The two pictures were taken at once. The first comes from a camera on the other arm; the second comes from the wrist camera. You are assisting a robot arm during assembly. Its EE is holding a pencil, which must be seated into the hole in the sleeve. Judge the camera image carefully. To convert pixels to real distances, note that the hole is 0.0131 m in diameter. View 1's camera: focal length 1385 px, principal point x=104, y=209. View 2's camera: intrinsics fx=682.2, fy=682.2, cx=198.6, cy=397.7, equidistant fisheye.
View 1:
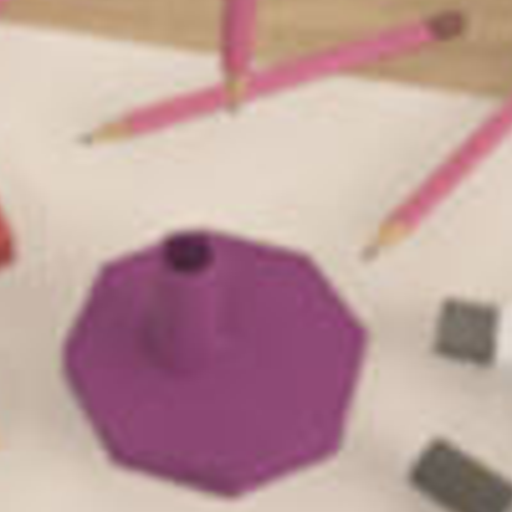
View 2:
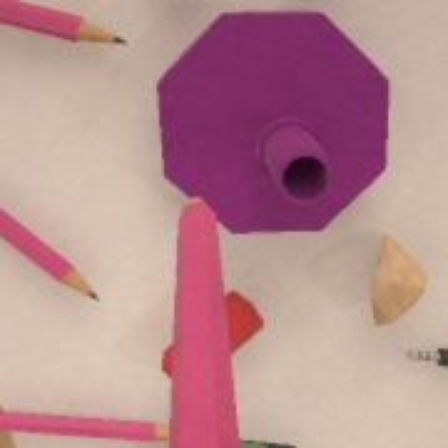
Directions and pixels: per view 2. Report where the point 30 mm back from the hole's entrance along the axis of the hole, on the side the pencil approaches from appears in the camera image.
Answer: x=325, y=213

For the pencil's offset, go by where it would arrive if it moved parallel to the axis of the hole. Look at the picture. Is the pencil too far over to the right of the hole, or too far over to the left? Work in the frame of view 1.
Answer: right

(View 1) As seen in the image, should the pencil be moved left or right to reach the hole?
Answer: Left

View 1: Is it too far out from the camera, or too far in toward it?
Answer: Too far out from the camera, 29.2 mm.

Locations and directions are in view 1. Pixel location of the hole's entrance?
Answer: x=186, y=253

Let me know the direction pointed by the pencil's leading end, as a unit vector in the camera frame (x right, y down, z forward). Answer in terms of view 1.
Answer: [0.02, 0.68, 0.73]

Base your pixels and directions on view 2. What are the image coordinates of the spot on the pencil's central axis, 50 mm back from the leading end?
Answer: x=198, y=279

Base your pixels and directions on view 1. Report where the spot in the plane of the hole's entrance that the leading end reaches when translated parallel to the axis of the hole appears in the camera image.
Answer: x=229, y=169

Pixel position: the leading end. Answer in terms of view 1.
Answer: x=232, y=114

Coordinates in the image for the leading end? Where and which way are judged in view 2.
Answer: x=196, y=197

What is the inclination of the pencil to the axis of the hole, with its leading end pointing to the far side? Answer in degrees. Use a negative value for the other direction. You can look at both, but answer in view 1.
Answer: 0

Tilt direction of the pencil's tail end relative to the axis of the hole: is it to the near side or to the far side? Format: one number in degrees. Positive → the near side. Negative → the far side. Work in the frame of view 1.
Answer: 0

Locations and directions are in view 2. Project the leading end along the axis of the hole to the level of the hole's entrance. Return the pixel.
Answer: x=195, y=176

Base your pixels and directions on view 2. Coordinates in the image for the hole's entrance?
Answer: x=305, y=178

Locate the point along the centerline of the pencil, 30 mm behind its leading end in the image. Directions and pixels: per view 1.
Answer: x=239, y=18

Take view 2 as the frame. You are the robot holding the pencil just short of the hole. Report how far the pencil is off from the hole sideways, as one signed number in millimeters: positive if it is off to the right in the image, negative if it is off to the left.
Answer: -29.2 mm

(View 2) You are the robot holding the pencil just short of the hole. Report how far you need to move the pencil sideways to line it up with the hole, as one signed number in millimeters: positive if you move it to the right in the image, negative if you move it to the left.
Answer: +29.2 mm
